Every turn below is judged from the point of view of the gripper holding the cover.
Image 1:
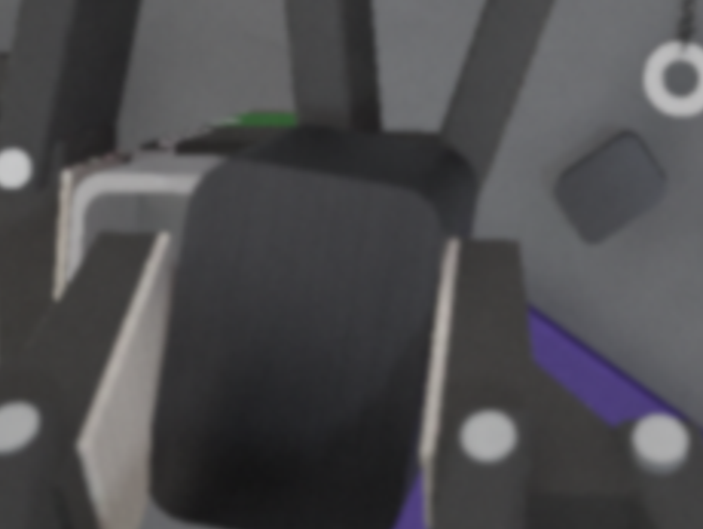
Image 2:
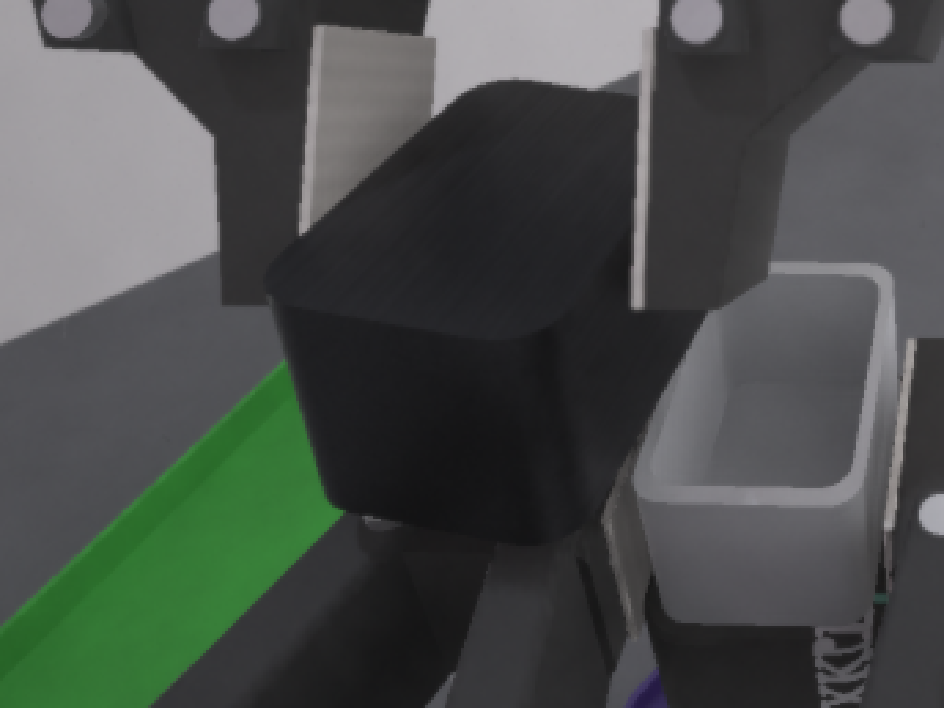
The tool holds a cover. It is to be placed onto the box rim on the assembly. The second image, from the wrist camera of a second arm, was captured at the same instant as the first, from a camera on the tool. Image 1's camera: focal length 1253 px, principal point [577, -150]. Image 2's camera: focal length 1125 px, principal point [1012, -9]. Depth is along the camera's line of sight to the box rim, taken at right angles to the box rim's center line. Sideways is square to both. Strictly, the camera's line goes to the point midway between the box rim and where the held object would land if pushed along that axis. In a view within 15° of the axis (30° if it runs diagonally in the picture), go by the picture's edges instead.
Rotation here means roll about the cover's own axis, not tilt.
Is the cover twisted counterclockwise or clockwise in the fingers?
Clockwise
